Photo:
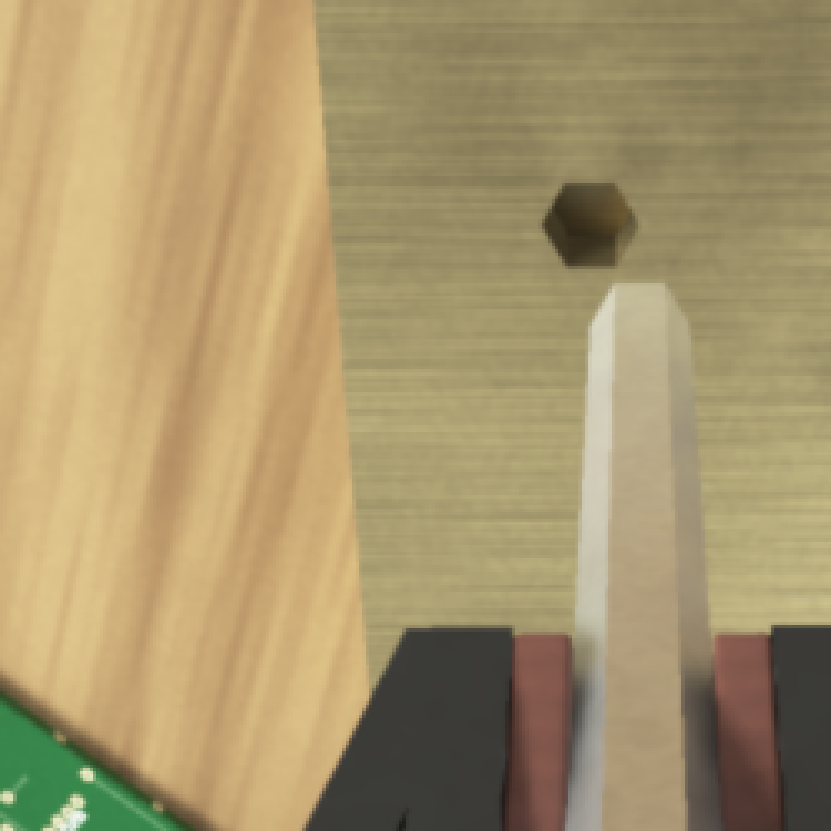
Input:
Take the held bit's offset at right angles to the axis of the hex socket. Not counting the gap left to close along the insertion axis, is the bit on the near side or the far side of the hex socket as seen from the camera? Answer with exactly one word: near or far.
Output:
far
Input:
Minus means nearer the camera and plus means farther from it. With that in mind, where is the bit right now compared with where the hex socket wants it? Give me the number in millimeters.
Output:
+1.4 mm
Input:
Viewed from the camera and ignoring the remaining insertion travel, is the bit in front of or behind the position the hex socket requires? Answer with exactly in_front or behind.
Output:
behind
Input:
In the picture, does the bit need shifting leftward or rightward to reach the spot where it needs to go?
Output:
It needs shifting leftward.
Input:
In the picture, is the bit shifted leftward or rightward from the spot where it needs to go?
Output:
It's shifted rightward.
